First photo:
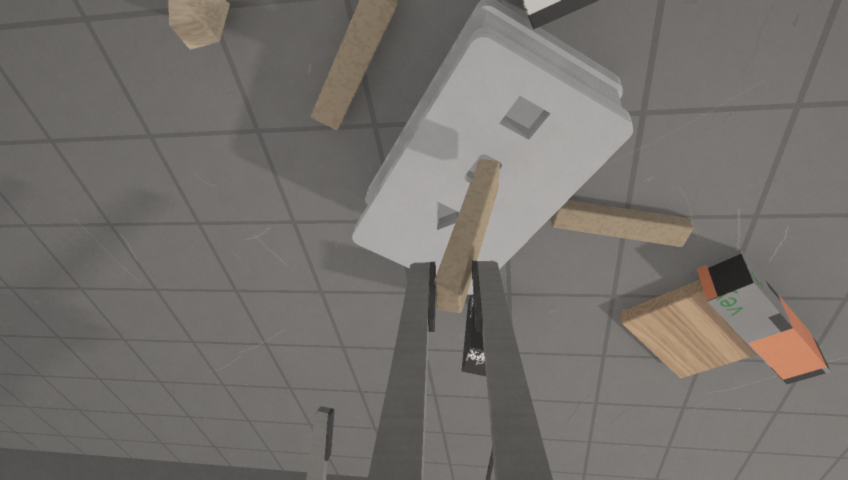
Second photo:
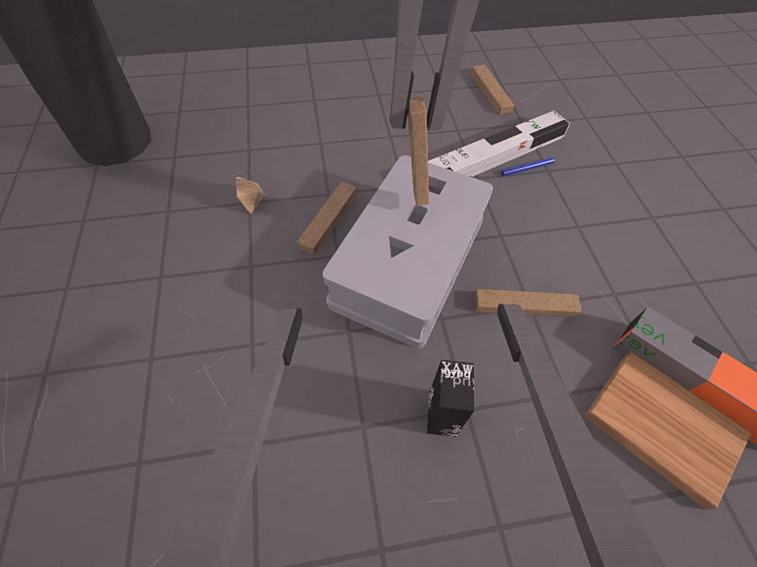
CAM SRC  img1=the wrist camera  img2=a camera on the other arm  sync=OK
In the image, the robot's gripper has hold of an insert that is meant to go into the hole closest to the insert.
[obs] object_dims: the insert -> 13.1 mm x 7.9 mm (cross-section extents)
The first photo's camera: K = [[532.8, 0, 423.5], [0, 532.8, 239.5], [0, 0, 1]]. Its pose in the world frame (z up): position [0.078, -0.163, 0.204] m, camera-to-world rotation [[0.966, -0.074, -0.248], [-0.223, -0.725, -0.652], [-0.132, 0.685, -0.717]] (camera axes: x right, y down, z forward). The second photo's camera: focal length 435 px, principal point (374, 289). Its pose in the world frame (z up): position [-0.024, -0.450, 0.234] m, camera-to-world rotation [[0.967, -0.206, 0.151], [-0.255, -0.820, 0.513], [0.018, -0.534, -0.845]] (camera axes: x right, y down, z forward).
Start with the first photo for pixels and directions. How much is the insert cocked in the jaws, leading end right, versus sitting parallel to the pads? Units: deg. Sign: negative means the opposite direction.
15

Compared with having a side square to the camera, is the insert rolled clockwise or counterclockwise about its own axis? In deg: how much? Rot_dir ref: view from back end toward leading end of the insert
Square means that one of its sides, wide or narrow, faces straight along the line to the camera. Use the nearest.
14 degrees counterclockwise

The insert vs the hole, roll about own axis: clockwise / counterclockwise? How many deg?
32 degrees counterclockwise

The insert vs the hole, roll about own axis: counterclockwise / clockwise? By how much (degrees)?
32 degrees counterclockwise

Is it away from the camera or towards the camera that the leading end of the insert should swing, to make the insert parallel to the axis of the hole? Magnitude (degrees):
1 degree towards

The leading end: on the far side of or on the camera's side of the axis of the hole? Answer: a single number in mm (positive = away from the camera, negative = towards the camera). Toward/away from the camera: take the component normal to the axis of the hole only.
-5

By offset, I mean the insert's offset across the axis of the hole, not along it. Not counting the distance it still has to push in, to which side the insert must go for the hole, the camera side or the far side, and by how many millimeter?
To the far side, 5 mm.

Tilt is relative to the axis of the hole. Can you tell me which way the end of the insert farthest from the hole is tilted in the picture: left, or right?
Left
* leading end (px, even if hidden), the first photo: (489, 173)
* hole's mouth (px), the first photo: (482, 171)
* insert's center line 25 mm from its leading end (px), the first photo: (475, 215)
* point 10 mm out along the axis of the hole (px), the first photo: (481, 187)
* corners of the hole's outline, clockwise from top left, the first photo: (482, 152), (504, 164), (483, 190), (462, 179)
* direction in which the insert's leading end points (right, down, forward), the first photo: [0.27, -0.65, 0.71]
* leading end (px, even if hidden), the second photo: (421, 198)
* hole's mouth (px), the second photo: (416, 214)
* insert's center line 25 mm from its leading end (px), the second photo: (419, 165)
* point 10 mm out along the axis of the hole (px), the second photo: (418, 202)
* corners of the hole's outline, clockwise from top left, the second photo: (414, 203), (428, 208), (419, 225), (404, 219)
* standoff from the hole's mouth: 8 mm
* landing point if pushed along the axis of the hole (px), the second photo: (419, 207)
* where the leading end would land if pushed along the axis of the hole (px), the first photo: (489, 161)
